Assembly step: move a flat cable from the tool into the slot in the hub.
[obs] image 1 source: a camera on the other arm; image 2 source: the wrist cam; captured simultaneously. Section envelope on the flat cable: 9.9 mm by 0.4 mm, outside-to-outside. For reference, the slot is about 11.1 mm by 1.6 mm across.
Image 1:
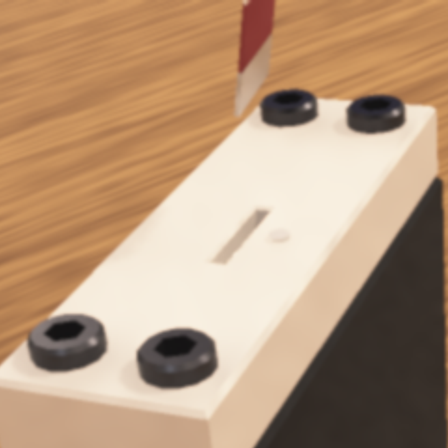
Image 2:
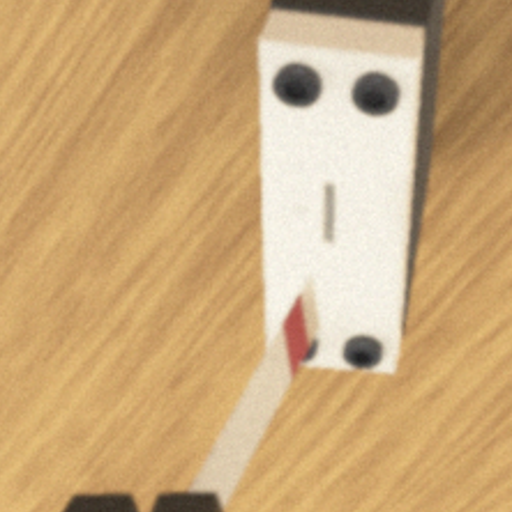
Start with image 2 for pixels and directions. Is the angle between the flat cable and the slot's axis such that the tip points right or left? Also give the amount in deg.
right, 11 deg

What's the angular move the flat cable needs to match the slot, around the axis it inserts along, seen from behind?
7 degrees clockwise

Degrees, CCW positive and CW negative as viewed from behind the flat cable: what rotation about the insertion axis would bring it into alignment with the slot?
-7°

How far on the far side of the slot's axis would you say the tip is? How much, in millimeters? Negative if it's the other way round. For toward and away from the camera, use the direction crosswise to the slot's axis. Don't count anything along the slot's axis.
5.8
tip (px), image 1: (252, 94)
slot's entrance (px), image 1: (240, 233)
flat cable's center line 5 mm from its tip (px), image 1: (256, 40)
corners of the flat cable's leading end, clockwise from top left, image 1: (264, 73), (268, 73), (238, 116), (234, 116)
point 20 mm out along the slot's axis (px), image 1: (214, 16)
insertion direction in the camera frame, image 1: [0.08, 0.80, 0.60]
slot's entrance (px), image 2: (329, 214)
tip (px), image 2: (315, 299)
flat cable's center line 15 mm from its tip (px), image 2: (270, 382)
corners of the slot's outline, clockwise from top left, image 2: (323, 183), (335, 184), (334, 243), (322, 242)
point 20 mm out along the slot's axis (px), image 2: (302, 317)
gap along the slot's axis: 11.0 mm
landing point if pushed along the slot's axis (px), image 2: (328, 245)
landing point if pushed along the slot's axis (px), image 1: (264, 205)
